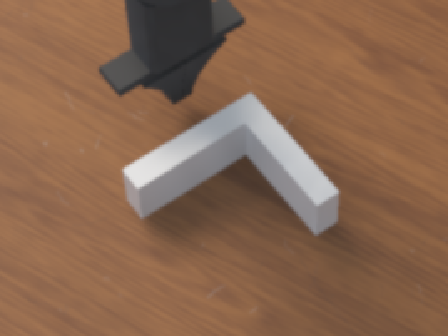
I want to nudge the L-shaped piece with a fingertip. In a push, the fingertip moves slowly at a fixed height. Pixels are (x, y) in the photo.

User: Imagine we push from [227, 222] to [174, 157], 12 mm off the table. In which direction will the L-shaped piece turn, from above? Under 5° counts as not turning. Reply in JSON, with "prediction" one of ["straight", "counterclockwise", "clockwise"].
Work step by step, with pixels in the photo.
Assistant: In the photo, it goes mostly up.
The center of mass is at [237, 162]. Projected to the push's height, it's at [237, 167].
The push's line passes left of the center of mass.
Pushing up, left of the center of mass, turns it clockwise.
Answer: {"prediction": "clockwise"}
